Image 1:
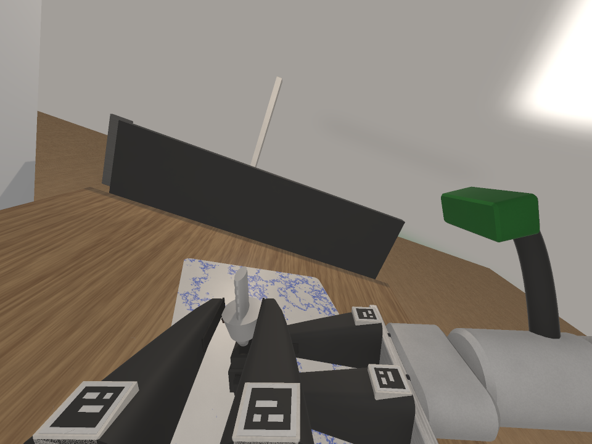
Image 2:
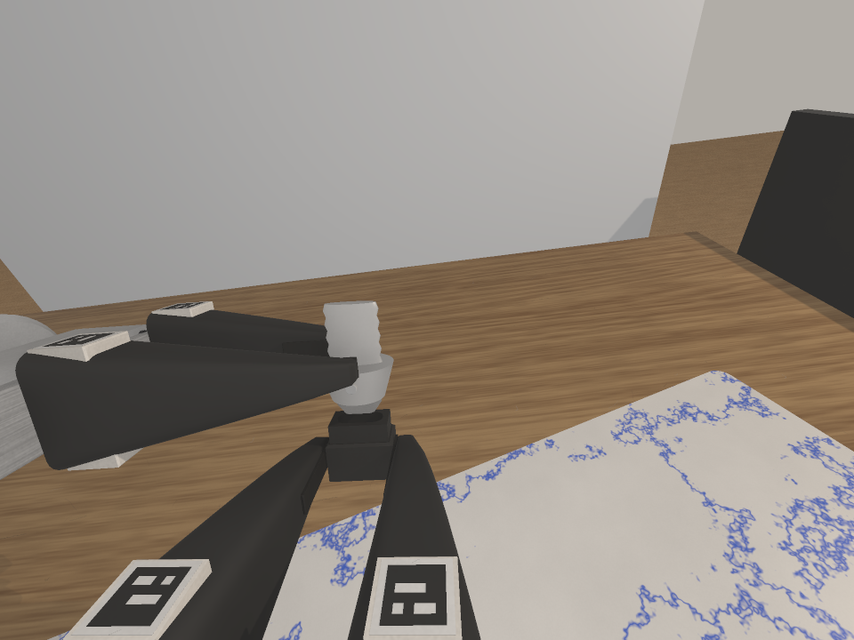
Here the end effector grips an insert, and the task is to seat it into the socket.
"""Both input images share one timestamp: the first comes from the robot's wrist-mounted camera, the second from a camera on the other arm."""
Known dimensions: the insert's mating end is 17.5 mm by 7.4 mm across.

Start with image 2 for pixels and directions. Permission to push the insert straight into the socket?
Yes. It's lined up and straight, so slide it straight in.

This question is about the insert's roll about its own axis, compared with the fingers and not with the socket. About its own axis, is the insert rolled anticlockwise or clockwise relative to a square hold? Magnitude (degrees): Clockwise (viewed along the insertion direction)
0 degrees
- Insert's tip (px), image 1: [245, 339]
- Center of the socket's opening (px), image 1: [245, 343]
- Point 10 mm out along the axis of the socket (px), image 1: [244, 329]
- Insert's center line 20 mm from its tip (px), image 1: [243, 310]
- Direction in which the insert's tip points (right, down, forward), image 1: [0.01, 0.97, 0.25]
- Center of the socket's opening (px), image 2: [360, 417]
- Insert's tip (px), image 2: [360, 410]
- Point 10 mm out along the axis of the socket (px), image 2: [358, 394]
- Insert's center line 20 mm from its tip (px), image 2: [355, 363]
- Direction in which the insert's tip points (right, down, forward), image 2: [0.05, 0.97, 0.24]
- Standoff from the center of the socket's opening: 2.9 mm
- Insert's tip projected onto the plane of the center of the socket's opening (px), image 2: [361, 417]
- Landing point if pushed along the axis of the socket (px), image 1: [245, 343]
